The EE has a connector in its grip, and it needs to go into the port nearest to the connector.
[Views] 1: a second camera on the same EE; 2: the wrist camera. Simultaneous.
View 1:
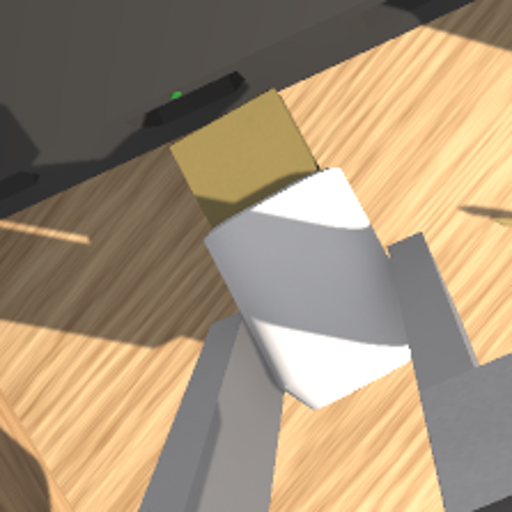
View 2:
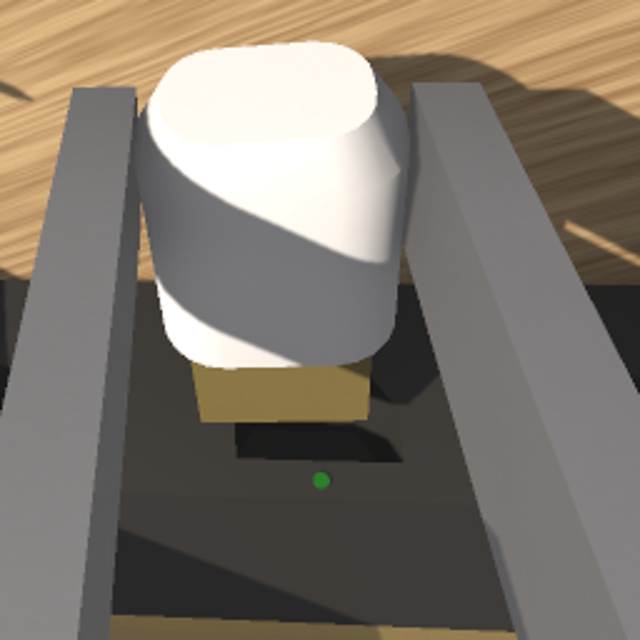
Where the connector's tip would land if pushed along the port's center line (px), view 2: [278, 400]
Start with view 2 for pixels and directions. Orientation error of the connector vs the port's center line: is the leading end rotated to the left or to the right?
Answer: Right
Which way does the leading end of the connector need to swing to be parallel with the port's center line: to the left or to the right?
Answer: Left
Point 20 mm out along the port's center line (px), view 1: [234, 205]
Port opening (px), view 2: [315, 414]
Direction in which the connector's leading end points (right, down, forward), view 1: [-0.47, -0.88, 0.10]
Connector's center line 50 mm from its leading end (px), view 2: [266, 105]
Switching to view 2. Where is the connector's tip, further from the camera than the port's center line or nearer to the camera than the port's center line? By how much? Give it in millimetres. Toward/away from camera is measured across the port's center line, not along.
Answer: Further, 1.1 mm
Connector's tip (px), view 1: [228, 121]
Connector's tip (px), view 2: [280, 378]
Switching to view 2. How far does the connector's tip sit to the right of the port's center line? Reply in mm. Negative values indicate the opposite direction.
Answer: -5.0
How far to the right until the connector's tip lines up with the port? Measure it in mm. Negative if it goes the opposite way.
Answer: +5.0
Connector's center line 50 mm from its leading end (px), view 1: [360, 370]
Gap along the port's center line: 5.6 mm
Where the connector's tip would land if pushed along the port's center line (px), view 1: [216, 93]
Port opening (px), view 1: [190, 102]
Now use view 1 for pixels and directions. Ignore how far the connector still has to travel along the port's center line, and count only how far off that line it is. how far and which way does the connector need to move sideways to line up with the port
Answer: 5.0 mm left
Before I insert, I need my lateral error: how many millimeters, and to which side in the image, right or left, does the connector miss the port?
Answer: 5.0 mm, right
